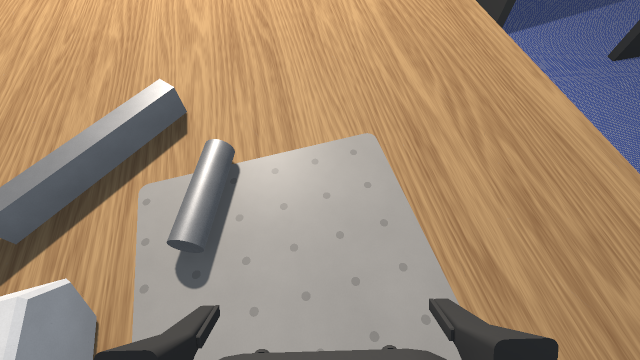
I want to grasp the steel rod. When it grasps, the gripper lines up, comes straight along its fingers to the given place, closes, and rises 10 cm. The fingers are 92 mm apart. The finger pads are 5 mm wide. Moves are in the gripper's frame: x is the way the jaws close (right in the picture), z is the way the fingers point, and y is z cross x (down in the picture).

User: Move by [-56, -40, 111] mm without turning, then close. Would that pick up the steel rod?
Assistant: No
